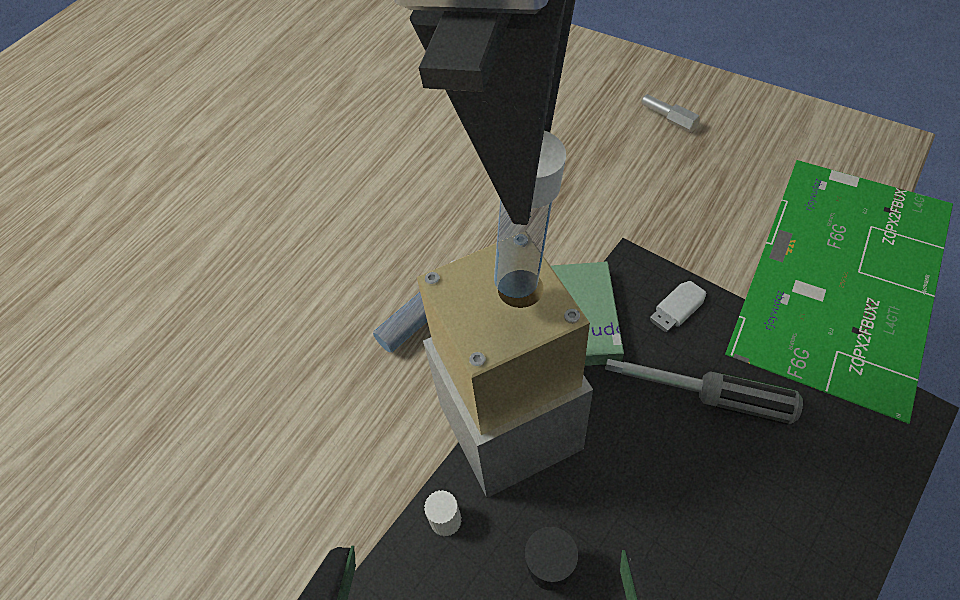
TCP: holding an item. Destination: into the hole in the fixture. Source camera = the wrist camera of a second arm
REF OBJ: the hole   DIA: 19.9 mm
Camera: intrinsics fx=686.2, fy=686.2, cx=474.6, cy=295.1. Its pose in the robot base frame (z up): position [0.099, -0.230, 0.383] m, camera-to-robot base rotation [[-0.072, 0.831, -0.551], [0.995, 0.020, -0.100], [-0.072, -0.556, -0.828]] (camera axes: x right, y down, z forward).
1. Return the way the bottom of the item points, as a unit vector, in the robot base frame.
[-0.01, -0.09, -1.00]
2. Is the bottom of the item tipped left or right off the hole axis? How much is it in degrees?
5° left
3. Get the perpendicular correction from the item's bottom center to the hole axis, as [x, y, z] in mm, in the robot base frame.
[-7.8, 1.3, 0.0]
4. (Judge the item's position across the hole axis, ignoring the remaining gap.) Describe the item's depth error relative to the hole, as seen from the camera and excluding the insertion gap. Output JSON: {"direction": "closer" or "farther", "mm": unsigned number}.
{"direction": "closer", "mm": 8}
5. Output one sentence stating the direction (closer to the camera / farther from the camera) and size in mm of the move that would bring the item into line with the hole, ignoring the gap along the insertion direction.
Move it 8 mm farther from the camera.
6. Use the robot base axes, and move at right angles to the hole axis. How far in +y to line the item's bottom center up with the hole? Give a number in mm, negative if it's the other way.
1
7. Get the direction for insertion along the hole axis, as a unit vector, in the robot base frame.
[0.00, 0.00, -1.00]
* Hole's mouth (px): (520,288)
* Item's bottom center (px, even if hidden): (516,280)
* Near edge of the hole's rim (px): (521,307)
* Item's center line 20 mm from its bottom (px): (519,251)
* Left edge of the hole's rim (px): (497,289)
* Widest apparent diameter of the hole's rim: 46 px
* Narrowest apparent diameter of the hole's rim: 38 px
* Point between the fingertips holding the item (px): (529,191)
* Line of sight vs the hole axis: 34°
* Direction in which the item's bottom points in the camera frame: [-0.02, 0.54, 0.84]
